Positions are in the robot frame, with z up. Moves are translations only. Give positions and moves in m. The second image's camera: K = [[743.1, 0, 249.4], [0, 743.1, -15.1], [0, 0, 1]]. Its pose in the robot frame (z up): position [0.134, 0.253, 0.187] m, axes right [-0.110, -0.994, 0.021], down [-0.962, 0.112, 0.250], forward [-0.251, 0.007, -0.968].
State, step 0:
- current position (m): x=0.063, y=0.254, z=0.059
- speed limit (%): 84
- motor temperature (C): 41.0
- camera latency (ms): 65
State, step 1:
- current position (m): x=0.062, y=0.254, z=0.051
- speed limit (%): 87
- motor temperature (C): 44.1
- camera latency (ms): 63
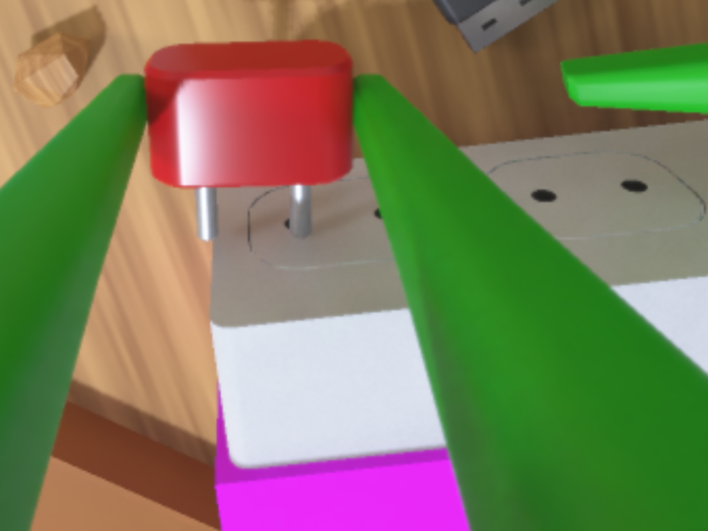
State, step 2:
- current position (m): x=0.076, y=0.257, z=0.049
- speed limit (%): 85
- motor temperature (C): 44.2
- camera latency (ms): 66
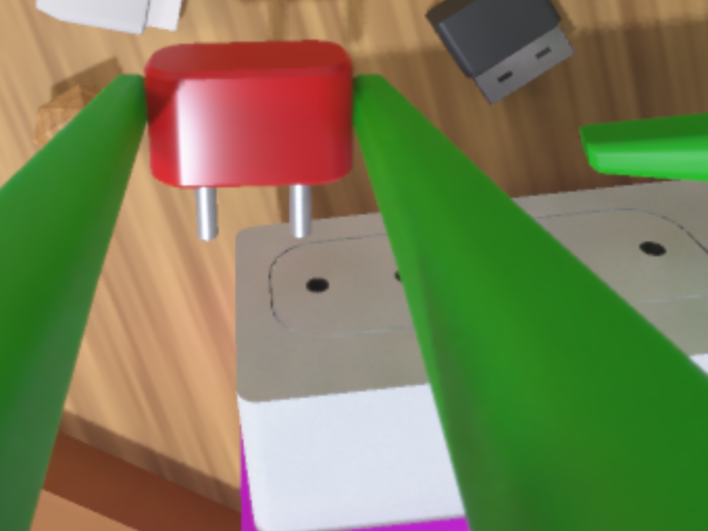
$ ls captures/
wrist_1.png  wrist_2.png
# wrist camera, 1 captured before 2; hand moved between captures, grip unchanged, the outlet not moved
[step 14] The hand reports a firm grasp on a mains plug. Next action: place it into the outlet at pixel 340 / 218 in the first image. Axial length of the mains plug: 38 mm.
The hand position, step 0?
x=0.063, y=0.254, z=0.059
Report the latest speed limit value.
85%
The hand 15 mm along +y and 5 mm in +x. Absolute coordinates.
x=0.081, y=0.272, z=0.049
